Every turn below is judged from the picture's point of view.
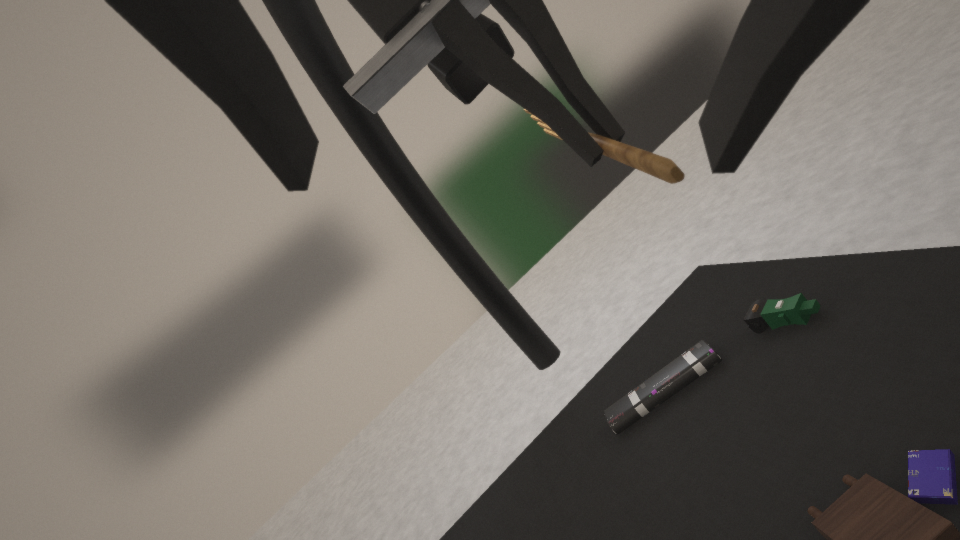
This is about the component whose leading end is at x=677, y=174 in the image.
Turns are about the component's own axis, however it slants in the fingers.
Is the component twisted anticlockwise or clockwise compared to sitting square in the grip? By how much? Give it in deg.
7° anticlockwise
